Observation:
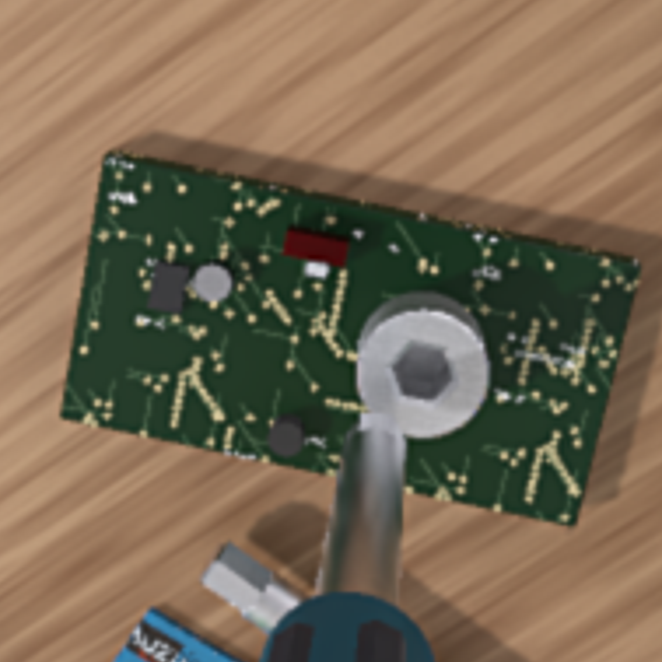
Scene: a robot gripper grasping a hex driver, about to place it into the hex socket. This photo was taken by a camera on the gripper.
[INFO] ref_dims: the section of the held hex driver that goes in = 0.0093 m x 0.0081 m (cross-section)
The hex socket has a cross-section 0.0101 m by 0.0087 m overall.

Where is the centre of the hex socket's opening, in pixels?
(422, 375)
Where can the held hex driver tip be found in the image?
(375, 438)
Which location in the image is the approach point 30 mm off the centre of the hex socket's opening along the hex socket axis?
(426, 443)
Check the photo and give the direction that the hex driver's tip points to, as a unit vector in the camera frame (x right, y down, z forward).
[0.08, -0.13, 0.99]
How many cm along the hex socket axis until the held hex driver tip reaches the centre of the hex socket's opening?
1.05 cm
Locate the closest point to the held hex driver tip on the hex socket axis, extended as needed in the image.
(423, 397)
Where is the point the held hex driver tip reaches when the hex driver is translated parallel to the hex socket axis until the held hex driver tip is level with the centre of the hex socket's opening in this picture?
(376, 414)
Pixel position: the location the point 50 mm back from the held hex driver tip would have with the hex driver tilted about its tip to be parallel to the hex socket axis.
(368, 590)
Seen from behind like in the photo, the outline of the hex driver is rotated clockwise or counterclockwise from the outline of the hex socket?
counterclockwise
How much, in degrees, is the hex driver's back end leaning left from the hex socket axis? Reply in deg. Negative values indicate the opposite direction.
1
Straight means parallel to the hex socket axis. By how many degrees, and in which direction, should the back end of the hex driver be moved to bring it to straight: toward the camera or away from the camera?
3°, away from the camera
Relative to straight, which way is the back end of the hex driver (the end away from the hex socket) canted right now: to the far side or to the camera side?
Camera side
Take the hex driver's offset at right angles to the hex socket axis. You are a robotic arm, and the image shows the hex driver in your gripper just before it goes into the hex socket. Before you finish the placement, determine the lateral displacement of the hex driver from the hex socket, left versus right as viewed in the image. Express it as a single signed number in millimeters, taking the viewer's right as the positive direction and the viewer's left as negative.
-7.3 mm
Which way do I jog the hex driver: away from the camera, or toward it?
toward
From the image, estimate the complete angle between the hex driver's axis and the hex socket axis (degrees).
3°
